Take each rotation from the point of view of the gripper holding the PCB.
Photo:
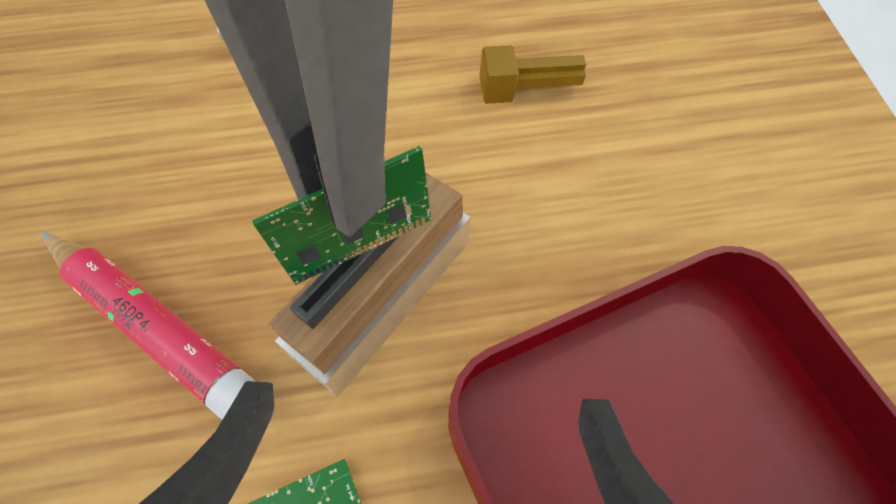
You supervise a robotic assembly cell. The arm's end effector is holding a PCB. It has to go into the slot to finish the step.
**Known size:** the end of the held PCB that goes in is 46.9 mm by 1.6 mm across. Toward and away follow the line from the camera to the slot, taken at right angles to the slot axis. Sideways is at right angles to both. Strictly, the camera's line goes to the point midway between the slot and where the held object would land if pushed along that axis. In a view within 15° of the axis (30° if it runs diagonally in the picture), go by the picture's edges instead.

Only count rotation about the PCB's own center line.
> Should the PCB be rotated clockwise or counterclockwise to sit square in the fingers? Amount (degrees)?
counterclockwise, 24°

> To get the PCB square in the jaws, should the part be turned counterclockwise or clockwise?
counterclockwise

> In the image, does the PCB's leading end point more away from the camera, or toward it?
away
